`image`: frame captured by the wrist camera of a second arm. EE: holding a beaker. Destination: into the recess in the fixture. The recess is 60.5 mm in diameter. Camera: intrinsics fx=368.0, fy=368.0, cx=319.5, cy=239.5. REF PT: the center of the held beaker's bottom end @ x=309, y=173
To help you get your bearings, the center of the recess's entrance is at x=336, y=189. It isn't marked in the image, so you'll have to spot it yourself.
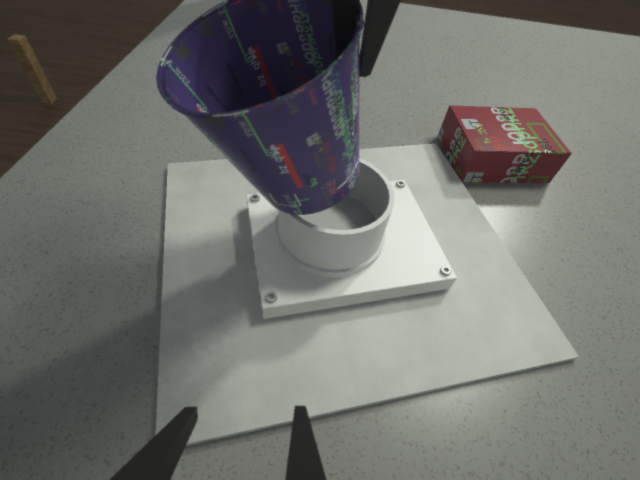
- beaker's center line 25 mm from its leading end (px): x=296, y=140
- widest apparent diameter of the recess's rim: 106 px
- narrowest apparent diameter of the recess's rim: 73 px
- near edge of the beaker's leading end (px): x=306, y=214
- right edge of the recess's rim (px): x=389, y=196
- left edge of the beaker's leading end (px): x=263, y=177
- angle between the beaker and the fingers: 20°
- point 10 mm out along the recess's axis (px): x=339, y=176
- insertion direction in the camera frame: [-0.08, 0.63, 0.77]
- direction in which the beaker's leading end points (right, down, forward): [0.24, 0.51, 0.83]
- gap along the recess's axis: 9.6 mm
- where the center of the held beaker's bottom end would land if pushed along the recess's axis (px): x=308, y=186
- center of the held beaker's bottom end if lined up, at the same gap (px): x=338, y=176
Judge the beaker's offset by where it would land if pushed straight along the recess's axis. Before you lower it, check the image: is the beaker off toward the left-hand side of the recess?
Yes
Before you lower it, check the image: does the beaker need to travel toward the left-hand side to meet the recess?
No
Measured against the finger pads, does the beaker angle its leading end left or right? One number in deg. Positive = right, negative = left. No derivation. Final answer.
19
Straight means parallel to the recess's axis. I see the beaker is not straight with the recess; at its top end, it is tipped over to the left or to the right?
It is tipped to the left.
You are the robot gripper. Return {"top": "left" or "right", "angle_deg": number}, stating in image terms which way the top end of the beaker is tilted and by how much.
{"top": "left", "angle_deg": 18}
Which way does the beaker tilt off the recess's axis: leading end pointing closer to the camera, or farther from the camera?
farther
